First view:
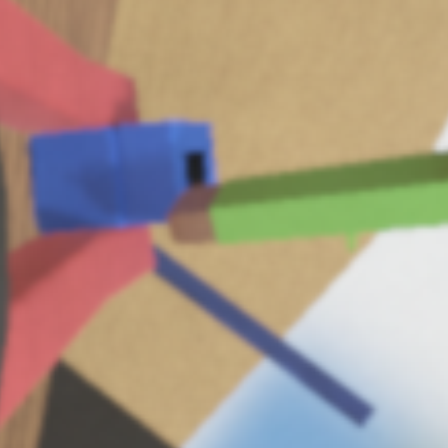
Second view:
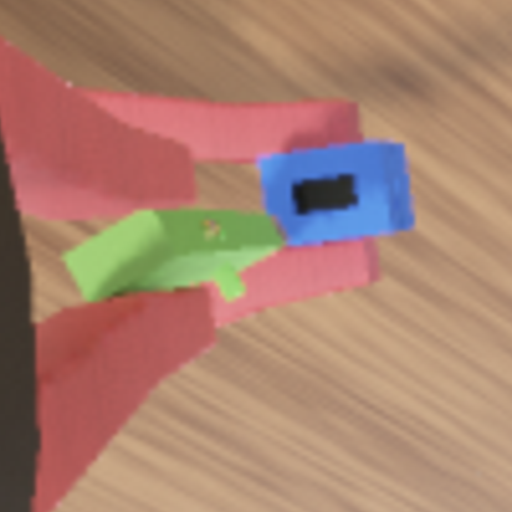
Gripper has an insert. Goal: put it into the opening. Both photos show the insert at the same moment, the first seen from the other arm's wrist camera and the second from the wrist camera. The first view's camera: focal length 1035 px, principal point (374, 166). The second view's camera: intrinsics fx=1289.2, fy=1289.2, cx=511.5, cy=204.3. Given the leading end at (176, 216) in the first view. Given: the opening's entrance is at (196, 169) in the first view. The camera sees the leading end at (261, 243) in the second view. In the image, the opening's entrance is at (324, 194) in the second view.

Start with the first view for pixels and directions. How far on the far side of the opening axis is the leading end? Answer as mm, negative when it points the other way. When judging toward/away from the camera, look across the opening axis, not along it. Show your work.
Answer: The first view: leading end at (176, 216), opening at (196, 169)
The second view: leading end at (261, 243), opening at (324, 194)
Let g be the gap along the axis, d the offset away from the first view's camera, and s the offset downward in the first view
s ≈ 7.1 mm
In the first view it looks -3.5 mm out along the axis: 0.95 g + 0.31 d - 0.01 s = -3.5
In the second view it looks 10.7 mm out along the axis: 0.25 g - 0.97 d - 0.08 s = 10.7
Solving: g = 0.2 mm, d = -11.6 mm
Answer: -11.6

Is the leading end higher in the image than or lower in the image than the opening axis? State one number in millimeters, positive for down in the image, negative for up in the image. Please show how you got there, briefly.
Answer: Leading end at (176, 216), opening at (196, 169)
Gap along the axis ≈ 0.2 mm
Pushed straight in, it lands at (175, 216)
Its miss has a component of 45.1 px down in the image
Scale that way ≈ 6.38 px/mm
Offset = 45.1 / 6.38 = 7.1 mm
Answer: +7.1

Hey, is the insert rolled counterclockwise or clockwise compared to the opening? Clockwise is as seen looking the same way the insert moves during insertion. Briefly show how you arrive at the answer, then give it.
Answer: Across its leading end, its midline runs from (173, 204) to (179, 228)
Matched to the opening, that would run from (175, 203) to (178, 229)
So it's rolled about 22° counterclockwise
Answer: Counterclockwise

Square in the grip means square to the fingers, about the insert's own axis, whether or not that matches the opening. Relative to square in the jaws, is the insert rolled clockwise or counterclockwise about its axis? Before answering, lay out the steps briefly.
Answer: Across its leading end, its midline runs from (173, 204) to (179, 228)
Square in the fingers, that would run from (175, 203) to (178, 229)
So it's rolled about 22° counterclockwise
Answer: Counterclockwise
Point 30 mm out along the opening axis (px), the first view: (380, 151)
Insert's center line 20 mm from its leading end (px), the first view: (306, 202)
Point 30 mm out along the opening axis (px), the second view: (272, 195)
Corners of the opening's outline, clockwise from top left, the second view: (290, 181), (354, 173), (358, 207), (295, 215)
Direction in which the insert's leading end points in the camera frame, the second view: [0.11, 0.01, 0.99]
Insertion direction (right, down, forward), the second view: [0.10, -0.01, 0.99]
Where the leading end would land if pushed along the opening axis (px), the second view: (262, 243)
